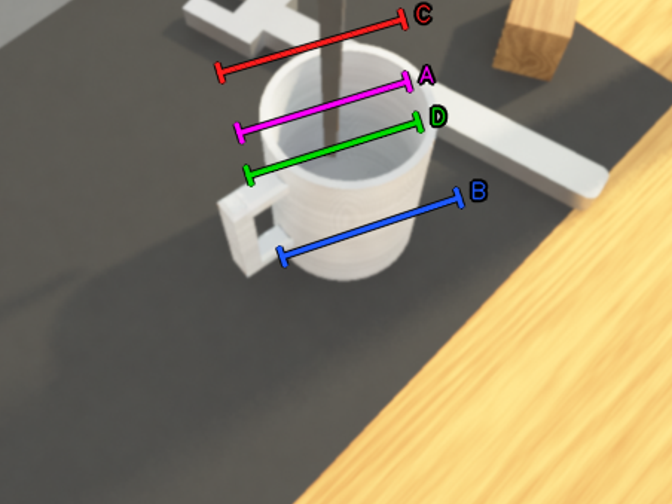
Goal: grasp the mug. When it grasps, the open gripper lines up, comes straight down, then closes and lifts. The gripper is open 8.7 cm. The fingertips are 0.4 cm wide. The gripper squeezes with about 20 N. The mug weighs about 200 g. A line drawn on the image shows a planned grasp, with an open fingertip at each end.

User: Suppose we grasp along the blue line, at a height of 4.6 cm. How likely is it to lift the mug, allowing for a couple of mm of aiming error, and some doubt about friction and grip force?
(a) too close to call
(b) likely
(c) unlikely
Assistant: c
